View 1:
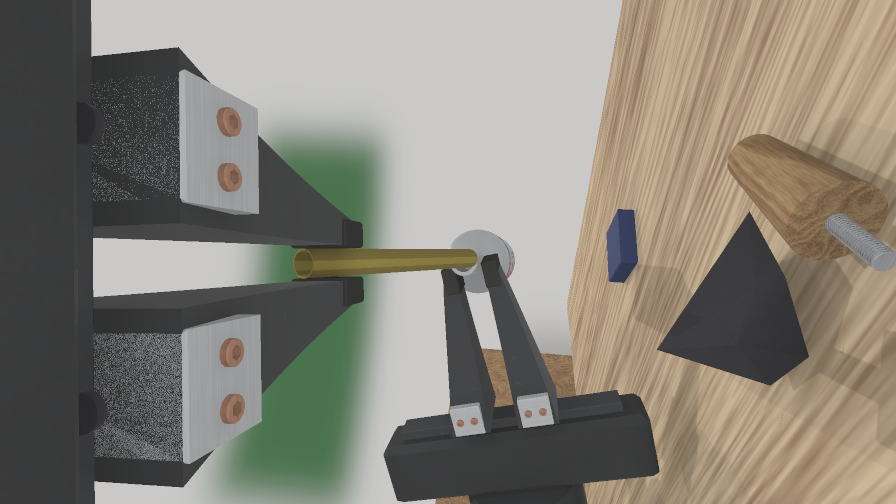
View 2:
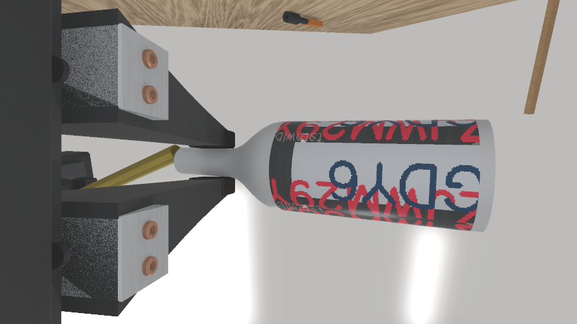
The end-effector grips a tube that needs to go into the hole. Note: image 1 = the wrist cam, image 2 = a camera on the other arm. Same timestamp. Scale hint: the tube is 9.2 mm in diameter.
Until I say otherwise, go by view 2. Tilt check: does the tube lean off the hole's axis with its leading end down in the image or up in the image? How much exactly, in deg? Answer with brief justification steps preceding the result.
Leading end at (176, 152)
50 mm back along its center line: (120, 178)
If it were straight, that would be at (113, 150)
The difference has a component of 27.8 px down in the image
At about 1.62 px/mm, that's 27.8 / 1.62 = 17.2 mm
Its rear end leans asin(17.2 / 50) = 20° that way, so its leading end points up in the image
Answer: up, 20 deg

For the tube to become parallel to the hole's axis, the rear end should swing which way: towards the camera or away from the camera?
towards

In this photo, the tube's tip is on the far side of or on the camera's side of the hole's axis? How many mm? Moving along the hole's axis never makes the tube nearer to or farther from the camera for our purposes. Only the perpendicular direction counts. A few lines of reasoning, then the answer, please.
Leading end at (176, 152), hole at (183, 160)
Gap along the axis ≈ 5.5 mm
Pushed straight in, it lands at (184, 152)
Its miss has a component of 1.3 px away from the camera
Scale that way ≈ 1.33 px/mm
Offset = 1.3 / 1.33 = 1.0 mm
Answer: far side, 1.0 mm

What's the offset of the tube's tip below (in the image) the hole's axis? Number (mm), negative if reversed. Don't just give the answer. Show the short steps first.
Leading end at (176, 152), hole at (183, 160)
Gap along the axis ≈ 5.5 mm
Pushed straight in, it lands at (184, 152)
Its miss has a component of 7.7 px up in the image
Scale that way ≈ 1.85 px/mm
Offset = 7.7 / 1.85 = 4.2 mm
Answer: -4.2
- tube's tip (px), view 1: (469, 258)
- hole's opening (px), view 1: (463, 262)
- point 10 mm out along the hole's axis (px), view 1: (460, 262)
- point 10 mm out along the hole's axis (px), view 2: (168, 159)
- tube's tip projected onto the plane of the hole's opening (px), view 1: (470, 258)

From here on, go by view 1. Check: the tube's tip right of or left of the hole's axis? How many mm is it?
right, 3.9 mm

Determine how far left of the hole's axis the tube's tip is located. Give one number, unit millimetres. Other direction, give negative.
-3.9
